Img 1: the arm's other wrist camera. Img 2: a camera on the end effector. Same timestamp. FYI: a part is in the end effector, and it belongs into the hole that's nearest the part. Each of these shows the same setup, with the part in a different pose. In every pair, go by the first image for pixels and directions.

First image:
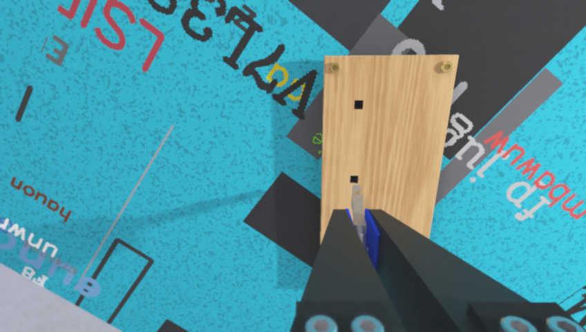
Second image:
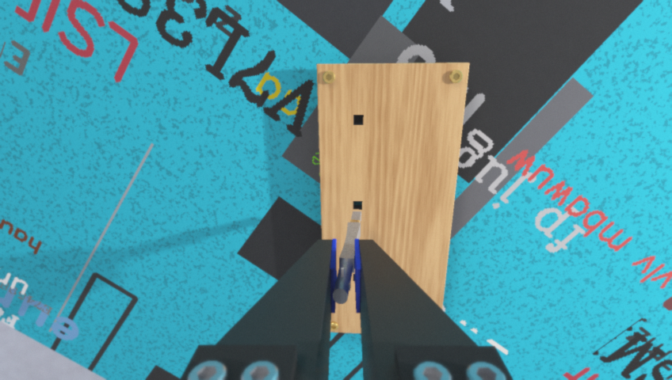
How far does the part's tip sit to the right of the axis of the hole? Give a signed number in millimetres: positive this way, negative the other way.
0.0

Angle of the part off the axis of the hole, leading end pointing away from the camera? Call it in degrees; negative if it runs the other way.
-1.8

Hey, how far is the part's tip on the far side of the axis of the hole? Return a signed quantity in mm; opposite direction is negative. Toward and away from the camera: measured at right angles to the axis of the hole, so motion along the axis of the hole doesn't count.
0.1

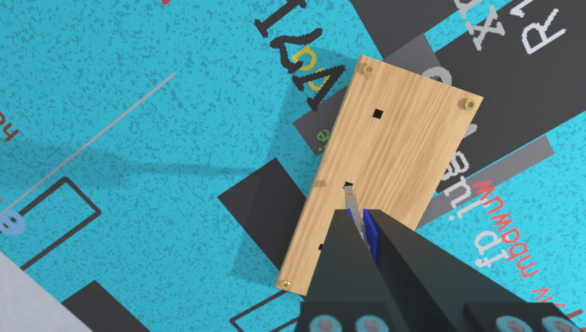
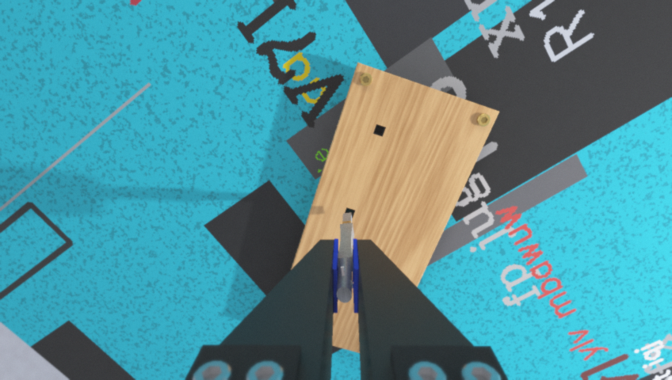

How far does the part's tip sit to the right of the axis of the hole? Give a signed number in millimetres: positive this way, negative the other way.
-0.6

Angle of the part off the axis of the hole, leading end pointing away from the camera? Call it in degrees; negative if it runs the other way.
-1.9

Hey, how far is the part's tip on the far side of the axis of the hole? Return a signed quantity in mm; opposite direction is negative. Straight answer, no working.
-0.9
